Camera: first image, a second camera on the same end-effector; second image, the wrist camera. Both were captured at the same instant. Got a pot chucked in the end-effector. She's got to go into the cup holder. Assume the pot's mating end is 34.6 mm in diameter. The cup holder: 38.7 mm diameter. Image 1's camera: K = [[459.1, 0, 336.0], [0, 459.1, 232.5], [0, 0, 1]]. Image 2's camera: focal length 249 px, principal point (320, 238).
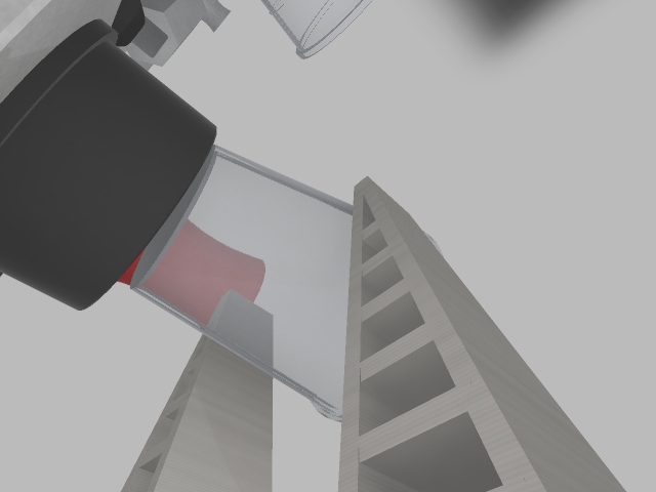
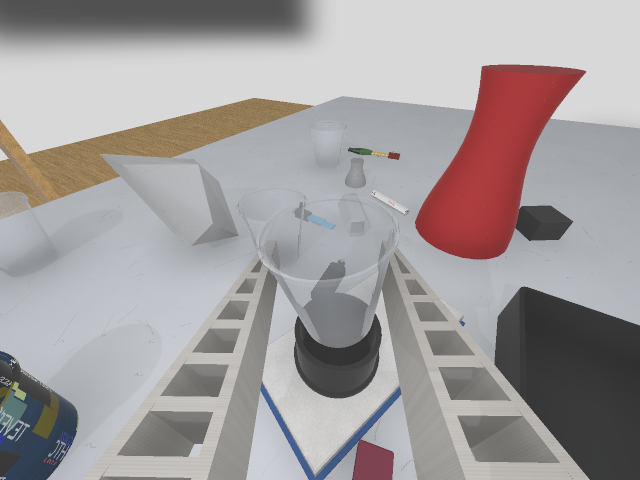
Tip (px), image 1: (172, 214)
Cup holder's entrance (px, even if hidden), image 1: (148, 213)
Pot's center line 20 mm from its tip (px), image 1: (253, 256)
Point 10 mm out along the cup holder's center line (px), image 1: (191, 240)
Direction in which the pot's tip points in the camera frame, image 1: [-0.78, -0.47, -0.41]
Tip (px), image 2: (338, 315)
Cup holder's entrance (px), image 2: (337, 326)
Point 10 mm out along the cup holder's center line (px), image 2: (338, 315)
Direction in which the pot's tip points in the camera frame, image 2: [0.13, 0.78, 0.62]
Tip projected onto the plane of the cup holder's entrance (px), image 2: (337, 319)
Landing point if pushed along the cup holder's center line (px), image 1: (154, 202)
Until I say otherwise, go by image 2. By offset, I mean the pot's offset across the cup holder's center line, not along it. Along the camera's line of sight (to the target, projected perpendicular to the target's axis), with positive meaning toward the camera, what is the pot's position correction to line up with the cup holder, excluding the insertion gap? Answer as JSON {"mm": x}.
{"mm": 4.0}
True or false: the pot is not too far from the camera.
False
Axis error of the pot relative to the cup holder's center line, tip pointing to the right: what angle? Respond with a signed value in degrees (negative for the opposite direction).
7.1
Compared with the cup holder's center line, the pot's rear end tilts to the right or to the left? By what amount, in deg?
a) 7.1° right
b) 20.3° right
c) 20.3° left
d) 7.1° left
d
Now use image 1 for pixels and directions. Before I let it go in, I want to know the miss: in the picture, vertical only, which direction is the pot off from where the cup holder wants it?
Up
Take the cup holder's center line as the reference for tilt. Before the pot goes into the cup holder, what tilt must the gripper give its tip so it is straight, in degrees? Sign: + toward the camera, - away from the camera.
+3.8°
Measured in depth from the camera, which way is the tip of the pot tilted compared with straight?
Away from the camera
